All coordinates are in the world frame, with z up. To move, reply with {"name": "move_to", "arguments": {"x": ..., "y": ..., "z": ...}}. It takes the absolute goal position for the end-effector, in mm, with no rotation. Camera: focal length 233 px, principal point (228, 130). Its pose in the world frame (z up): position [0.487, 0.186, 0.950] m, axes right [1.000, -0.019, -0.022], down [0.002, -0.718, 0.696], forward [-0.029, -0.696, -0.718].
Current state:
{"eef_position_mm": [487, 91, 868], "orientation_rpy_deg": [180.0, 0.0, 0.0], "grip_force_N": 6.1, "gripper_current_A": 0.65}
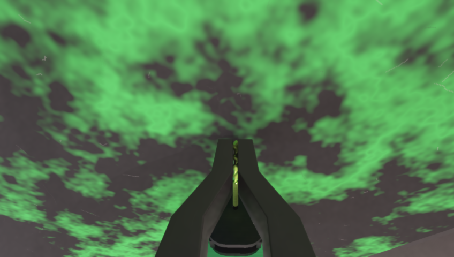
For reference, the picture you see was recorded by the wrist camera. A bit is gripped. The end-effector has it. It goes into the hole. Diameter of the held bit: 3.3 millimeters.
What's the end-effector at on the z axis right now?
868 mm

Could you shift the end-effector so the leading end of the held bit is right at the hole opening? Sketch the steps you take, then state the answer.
Now at [487, 91, 868]
Move by [0, -4, 0]
x: 487 + 0 = 487
y: 91 - 4 = 87
z: 868 + 0 = 868
Answer: {"name": "move_to", "arguments": {"x": 487, "y": 87, "z": 868}}
